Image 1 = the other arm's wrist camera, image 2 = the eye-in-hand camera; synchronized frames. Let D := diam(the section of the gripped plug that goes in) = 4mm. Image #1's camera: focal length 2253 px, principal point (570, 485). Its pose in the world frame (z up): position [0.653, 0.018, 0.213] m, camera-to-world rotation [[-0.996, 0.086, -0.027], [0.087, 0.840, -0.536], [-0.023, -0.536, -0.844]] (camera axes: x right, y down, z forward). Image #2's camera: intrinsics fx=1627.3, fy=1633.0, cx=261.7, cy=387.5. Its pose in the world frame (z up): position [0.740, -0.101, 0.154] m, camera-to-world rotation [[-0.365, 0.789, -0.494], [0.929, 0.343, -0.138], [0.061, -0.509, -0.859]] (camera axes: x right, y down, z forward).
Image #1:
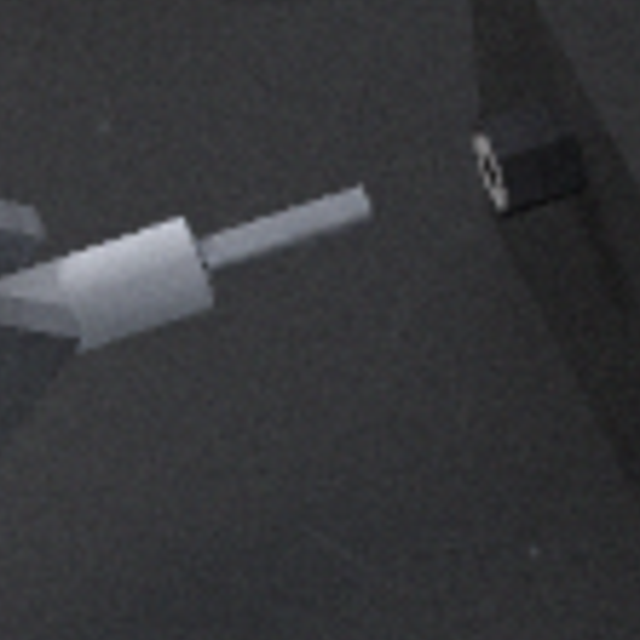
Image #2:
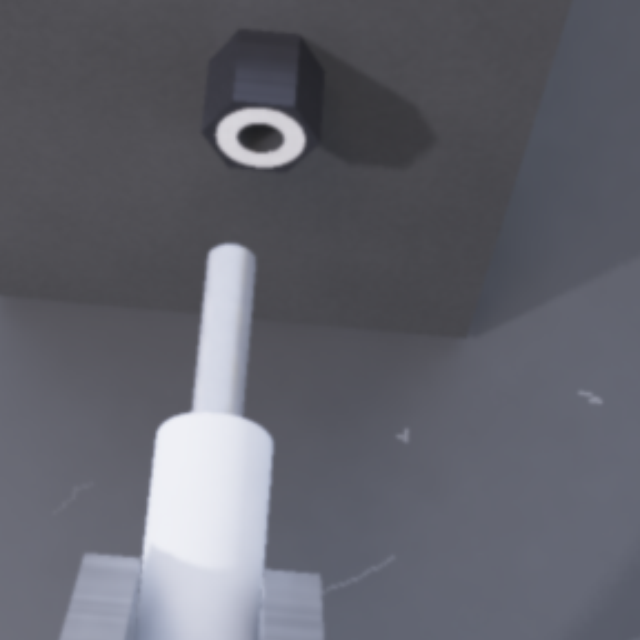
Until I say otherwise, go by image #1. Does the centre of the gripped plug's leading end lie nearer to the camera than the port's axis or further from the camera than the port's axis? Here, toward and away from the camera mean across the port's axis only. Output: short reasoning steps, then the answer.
Image #1: tip at (372, 203), port at (490, 171)
Image #2: tip at (232, 253), port at (260, 138)
Let g be the gap along the axis, d the offset away from image #1's camera, and s the offset downward in image #1
s ≈ -0.6 mm
In image #1 it looks 12.0 mm out along the axis: 0.98 g + 0.2 d = 12.0
In image #2 it looks -1.5 mm across the axis (right is positive): -0.63 d + 0.77 s = -1.5
Solving: g = 11.9 mm, d = 1.6 mm
Answer: further
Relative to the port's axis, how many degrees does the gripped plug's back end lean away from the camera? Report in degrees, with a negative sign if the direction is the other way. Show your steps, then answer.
If it were straight, the gripped plug would be seen about 82° from end-on
It's seen about 82° from end-on
Its back end leans 82 - 82 = 0°
Answer: 0
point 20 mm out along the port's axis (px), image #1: (298, 234)
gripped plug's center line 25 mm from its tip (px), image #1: (128, 285)
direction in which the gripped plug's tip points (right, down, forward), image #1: [0.92, -0.34, 0.18]
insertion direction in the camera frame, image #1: [0.92, -0.33, 0.19]
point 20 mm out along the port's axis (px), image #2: (243, 329)
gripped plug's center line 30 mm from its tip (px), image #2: (201, 582)
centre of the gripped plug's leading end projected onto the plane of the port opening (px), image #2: (243, 142)
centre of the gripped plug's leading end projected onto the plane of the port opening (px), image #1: (485, 166)
